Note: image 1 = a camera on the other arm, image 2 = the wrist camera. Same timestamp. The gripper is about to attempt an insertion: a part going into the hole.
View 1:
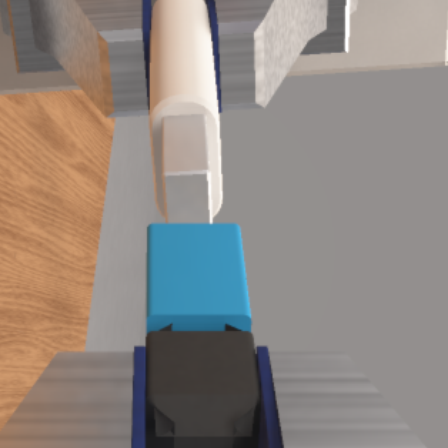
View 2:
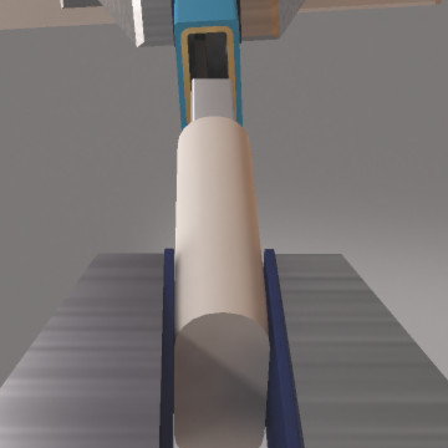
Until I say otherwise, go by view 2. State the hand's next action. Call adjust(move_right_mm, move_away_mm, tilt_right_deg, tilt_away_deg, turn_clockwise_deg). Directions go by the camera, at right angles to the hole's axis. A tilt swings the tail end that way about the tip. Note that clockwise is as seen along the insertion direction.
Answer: adjust(0.1, 0.0, 0, 1, -4)
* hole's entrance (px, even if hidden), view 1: (192, 298)
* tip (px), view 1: (189, 226)
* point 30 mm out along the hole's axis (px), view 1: (184, 140)
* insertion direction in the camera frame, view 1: [0.00, 0.54, -0.84]
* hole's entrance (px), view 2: (209, 78)
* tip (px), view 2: (210, 125)
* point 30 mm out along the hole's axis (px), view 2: (215, 217)
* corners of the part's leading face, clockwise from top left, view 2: (191, 77), (232, 78), (229, 171), (190, 171)
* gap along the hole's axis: 12 mm
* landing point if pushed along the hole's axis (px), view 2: (208, 78)
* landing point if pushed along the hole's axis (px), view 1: (192, 298)
